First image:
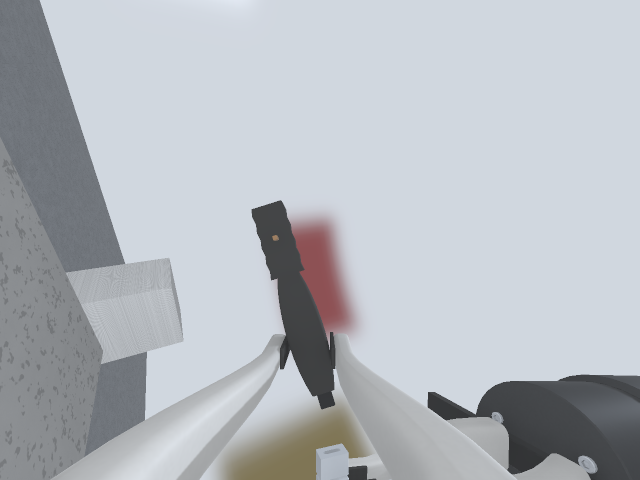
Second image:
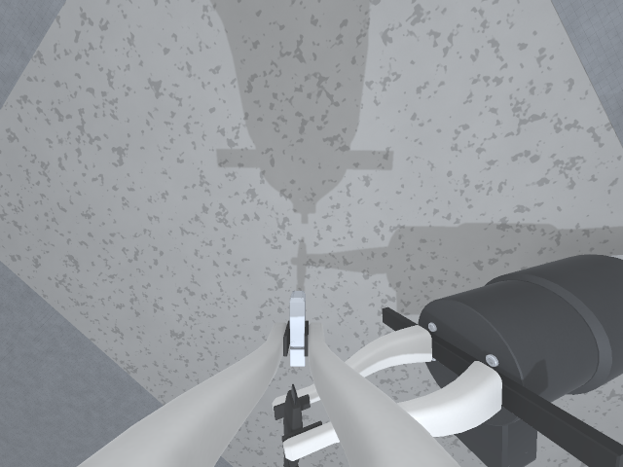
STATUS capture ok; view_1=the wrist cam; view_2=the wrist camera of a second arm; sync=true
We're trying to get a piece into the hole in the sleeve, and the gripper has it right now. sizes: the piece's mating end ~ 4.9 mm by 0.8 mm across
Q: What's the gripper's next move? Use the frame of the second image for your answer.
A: Swing the piece's rear end 2° to the right and 17° toward the viewer, pivoting on its leading end. Roll it 21° anticlockwise, as seen from its rear end. Move the piece 1.5 mm to the right and 0.6 mm toward the viewer. Then push it straight in.

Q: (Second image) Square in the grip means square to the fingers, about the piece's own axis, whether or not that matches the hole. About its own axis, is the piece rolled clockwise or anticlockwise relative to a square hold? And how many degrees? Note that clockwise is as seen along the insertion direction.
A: clockwise, 1°
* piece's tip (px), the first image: [328, 406]
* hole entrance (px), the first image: [332, 451]
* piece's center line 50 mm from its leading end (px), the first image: [283, 259]
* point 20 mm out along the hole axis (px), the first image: [331, 384]
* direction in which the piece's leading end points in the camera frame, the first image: [0.30, 0.95, -0.07]
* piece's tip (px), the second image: [294, 389]
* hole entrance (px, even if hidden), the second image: [298, 358]
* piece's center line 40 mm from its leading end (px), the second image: [291, 451]
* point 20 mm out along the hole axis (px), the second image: [298, 409]
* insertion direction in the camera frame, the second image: [0.00, -0.99, -0.13]
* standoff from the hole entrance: 12.5 mm
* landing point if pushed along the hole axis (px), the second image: [294, 357]
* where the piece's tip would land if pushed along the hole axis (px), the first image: [328, 448]
